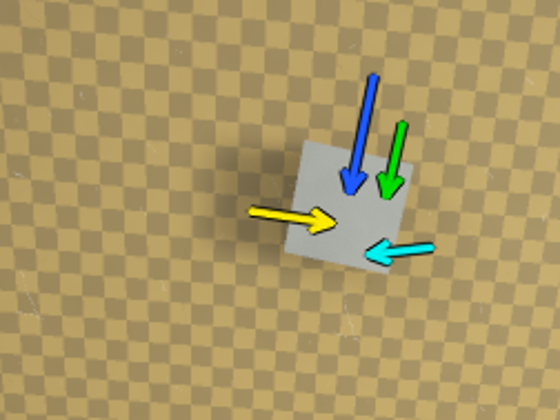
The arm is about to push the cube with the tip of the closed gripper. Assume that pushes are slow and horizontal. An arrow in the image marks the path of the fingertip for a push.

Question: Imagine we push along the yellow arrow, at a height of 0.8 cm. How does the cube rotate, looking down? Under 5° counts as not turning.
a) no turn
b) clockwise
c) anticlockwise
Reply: c
